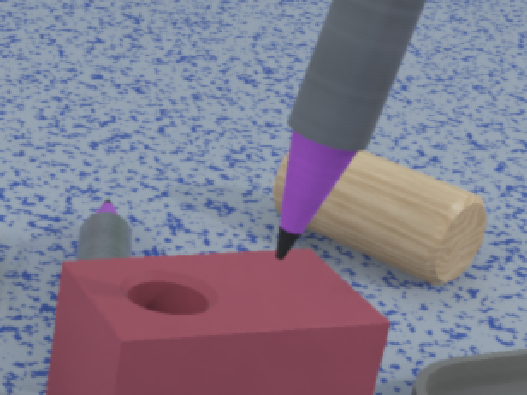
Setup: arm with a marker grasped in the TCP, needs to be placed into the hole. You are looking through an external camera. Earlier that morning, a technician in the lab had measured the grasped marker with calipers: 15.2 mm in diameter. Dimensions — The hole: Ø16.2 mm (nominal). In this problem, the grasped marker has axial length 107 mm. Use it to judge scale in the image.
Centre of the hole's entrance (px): (169,291)
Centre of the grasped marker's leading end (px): (279,258)
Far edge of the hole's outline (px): (173,275)
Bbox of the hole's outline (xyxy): [128, 273, 209, 310]
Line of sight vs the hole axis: 64 deg
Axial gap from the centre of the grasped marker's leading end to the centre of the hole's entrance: 12.3 mm
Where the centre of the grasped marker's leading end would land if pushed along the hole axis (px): (268,315)
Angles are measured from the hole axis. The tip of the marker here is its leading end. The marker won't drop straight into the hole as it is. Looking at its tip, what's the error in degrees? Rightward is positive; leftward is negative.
-9°
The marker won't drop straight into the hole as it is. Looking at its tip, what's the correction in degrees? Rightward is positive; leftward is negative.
+9°
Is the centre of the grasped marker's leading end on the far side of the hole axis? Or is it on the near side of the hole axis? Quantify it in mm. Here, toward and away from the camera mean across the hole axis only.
Near side, 2.8 mm
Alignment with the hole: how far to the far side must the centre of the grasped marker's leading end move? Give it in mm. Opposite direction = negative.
2.8
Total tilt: 9 deg
